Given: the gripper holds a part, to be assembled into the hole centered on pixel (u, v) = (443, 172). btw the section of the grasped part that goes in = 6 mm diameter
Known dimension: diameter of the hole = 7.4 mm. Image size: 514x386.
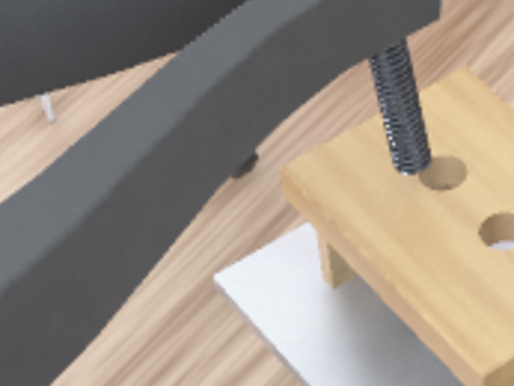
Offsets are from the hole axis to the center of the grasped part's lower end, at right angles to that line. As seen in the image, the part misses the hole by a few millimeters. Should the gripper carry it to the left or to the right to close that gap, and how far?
To the right, 4.3 mm
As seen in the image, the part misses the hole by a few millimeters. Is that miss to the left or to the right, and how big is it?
To the left, 4.3 mm
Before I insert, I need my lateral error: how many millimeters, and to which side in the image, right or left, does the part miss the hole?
4.3 mm, left
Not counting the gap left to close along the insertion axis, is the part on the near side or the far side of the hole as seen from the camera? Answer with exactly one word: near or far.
near
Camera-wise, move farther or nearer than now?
Farther
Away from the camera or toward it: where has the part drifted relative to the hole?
Toward it
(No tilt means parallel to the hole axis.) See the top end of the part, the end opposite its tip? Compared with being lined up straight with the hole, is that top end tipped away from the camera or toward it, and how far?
Away from the camera, 3 degrees.
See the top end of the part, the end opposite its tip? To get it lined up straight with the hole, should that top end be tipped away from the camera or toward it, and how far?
Toward the camera, 3 degrees.
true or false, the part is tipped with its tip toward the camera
true
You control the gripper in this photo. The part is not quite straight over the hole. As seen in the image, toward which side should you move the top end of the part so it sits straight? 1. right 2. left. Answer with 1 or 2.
1
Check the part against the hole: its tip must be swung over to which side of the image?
Left
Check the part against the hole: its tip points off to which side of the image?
Right
